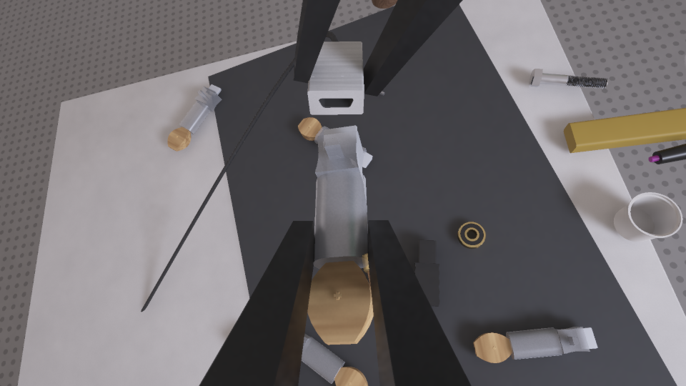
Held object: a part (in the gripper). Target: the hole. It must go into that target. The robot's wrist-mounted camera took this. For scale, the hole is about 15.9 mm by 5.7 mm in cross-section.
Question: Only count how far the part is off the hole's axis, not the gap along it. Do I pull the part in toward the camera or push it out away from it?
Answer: Push it out away from the camera, 5.1 mm.

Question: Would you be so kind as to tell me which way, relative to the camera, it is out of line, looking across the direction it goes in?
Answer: Toward the camera

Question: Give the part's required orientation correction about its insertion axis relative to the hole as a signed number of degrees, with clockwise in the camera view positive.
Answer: 11°

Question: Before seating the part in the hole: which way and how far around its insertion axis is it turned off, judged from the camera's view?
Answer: counterclockwise 11°

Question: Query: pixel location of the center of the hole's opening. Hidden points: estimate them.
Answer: [336, 103]

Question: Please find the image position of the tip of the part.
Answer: [341, 130]

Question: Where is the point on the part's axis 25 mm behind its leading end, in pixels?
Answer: [341, 179]

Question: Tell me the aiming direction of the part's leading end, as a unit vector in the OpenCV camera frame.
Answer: [0.00, -0.86, 0.50]

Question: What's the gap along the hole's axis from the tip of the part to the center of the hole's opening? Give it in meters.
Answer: 0.0211 m

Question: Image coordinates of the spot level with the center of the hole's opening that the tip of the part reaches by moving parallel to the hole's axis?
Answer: [341, 95]

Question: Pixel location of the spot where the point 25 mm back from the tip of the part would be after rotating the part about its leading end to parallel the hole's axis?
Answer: [341, 179]

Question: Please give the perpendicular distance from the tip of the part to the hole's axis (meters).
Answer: 0.0056
